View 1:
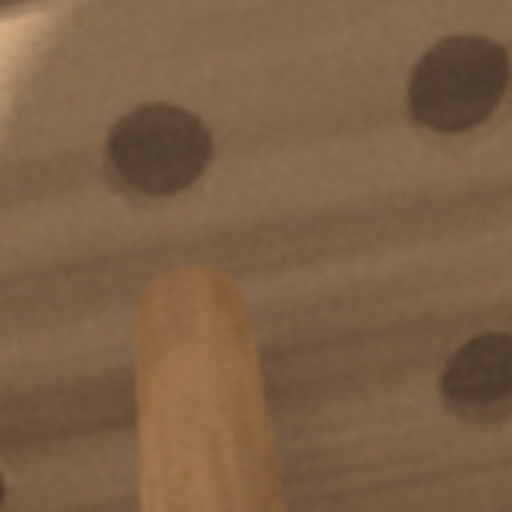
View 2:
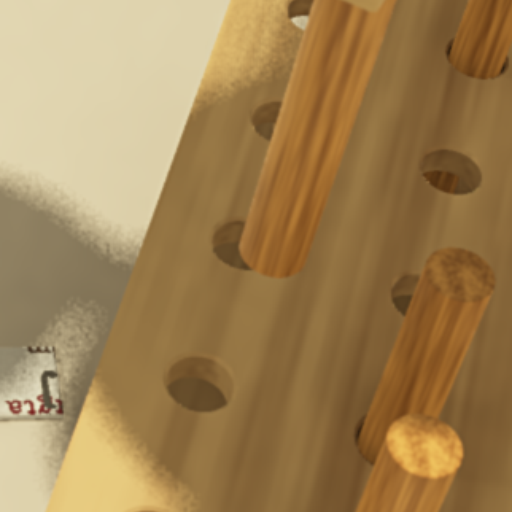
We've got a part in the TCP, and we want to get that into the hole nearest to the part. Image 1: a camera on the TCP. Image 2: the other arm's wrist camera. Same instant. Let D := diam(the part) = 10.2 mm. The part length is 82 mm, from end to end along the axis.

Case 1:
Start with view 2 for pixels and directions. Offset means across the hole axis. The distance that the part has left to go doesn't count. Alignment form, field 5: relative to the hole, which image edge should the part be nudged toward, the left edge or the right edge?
Left edge
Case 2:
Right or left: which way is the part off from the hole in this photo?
It's off to the right.
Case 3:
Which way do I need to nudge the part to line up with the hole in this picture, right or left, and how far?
Left, 5.3 mm
